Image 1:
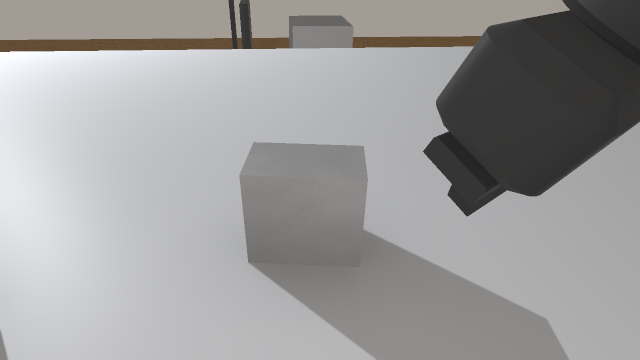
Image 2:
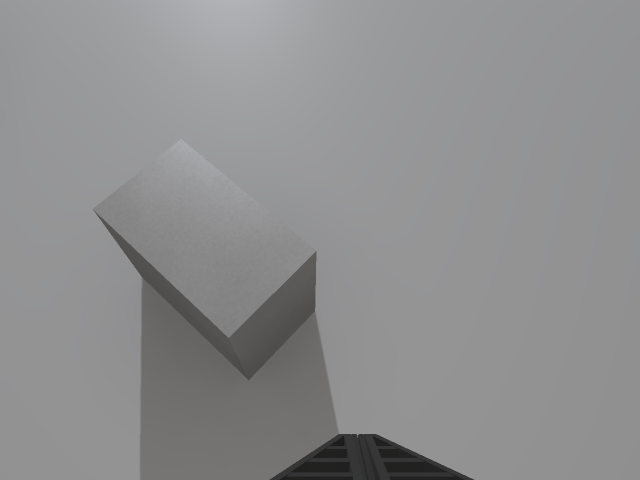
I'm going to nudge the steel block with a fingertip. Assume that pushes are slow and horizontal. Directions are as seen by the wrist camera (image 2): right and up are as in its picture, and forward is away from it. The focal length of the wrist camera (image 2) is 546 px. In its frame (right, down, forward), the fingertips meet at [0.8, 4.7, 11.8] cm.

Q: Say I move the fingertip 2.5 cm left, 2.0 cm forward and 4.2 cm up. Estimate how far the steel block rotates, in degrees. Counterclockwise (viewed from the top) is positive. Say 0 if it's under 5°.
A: 7

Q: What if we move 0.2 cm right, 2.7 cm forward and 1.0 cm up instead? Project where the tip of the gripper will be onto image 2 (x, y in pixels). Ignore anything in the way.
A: [356, 379]

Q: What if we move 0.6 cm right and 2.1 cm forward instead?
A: [376, 426]

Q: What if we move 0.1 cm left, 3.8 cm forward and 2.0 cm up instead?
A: [344, 336]

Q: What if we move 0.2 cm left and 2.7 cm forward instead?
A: [341, 418]

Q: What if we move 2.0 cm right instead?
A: [451, 459]
